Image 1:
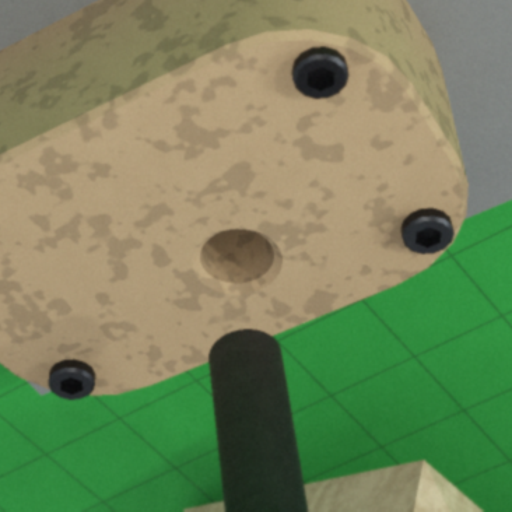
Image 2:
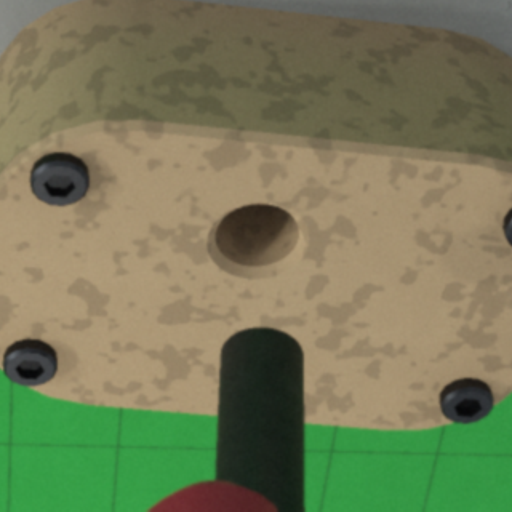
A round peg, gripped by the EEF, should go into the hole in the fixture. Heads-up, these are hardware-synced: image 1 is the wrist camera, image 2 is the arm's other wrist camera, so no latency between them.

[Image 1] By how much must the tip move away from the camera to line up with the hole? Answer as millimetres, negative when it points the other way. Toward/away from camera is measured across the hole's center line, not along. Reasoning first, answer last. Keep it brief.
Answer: Image 1: tip at [245, 356], hole at [237, 262]
Image 2: tip at [262, 356], hole at [257, 241]
Let g be the gap along the axis, d the offset away from image 1's camera, and s the offset to the right in image 1
s ≈ 0.3 mm
In image 1 it looks 7.7 mm out along the axis: 0.69 g + 0.73 d = 7.7
In image 2 it looks 8.2 mm out along the axis: 0.68 g - 0.53 d - 0.51 s = 8.2
Solving: g = 11.8 mm, d = -0.6 mm
So: +0.6
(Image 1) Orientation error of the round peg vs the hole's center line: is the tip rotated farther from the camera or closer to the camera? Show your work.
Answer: If it were straight, the round peg would be seen about 47° from end-on
It's seen about 43° from end-on
Its tail end leans 47 - 43 = 4° closer to the camera, so its tip points farther from the camera
So: Farther
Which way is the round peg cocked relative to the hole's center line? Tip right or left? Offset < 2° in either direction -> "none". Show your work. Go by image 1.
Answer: Tip at [245, 356]
10 mm back along its center line: [257, 446]
If it were straight, that would be at [249, 453]
The difference has a component of 8.6 px right
At about 13.14 px/mm, that's 8.6 / 13.14 = 0.7 mm
Its tail end leans asin(0.7 / 10) = 4° that way, so its tip points left
So: Left
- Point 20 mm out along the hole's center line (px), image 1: [244, 440]
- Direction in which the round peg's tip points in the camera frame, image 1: [-0.05, -0.55, 0.83]
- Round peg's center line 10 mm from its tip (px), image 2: [260, 466]
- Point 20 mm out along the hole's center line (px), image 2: [281, 440]
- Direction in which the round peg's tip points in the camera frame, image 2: [0.07, -0.60, 0.79]
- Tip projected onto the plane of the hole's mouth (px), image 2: [249, 244]
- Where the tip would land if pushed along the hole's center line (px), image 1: [240, 256]
